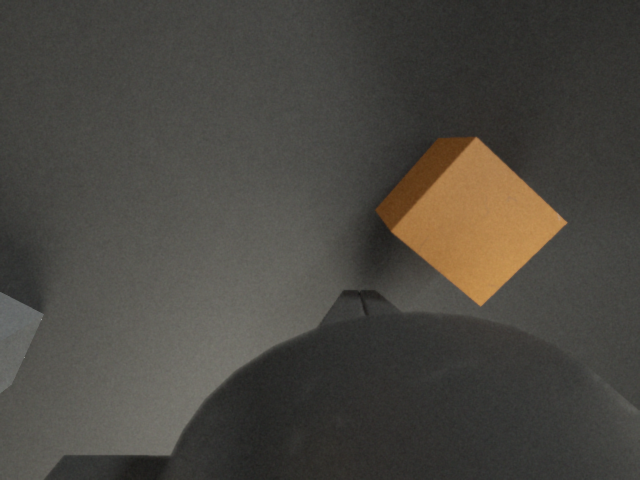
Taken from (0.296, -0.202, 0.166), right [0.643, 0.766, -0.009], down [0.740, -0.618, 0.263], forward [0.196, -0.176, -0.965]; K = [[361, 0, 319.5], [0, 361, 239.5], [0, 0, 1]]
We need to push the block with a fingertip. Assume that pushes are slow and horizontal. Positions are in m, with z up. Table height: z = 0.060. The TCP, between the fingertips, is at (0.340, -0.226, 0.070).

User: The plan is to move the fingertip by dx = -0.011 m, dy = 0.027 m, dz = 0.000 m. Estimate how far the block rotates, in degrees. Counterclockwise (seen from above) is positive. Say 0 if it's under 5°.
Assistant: -21

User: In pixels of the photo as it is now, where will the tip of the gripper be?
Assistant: (411, 229)

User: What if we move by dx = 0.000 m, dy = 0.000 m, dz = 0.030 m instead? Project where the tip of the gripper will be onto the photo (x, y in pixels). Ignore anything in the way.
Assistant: (372, 382)

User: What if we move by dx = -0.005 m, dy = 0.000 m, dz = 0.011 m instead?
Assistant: (350, 322)
